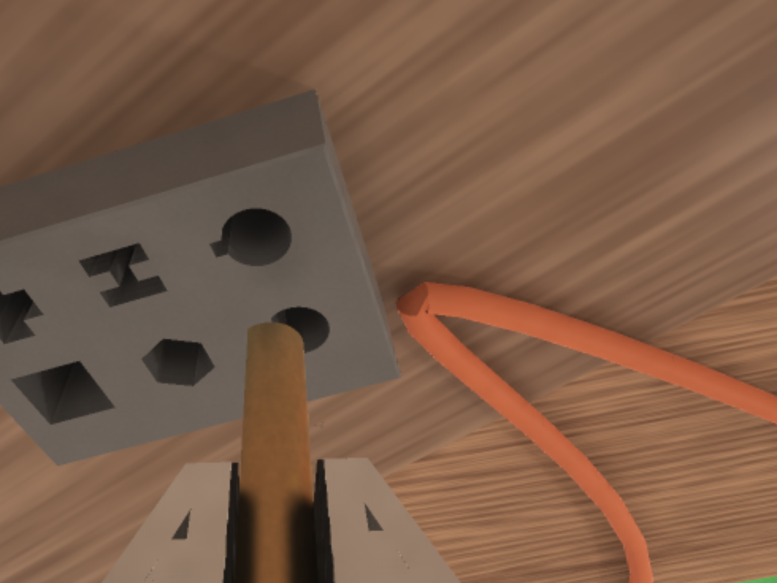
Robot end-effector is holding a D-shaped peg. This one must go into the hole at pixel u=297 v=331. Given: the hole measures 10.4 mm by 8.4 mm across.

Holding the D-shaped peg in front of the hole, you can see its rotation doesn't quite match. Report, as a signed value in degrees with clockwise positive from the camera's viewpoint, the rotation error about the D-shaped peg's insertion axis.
+13.8 degrees
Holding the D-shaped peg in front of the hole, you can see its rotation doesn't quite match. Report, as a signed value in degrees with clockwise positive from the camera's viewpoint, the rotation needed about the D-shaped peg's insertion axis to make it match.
-13.8 degrees
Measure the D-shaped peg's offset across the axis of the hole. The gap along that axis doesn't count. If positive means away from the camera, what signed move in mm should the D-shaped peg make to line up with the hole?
+7 mm
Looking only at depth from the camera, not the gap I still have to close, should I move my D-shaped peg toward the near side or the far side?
Toward the far side.
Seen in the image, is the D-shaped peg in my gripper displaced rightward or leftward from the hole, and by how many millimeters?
Leftward, 4 mm
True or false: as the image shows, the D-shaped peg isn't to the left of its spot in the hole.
False
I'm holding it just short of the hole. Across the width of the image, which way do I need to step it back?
To the right.
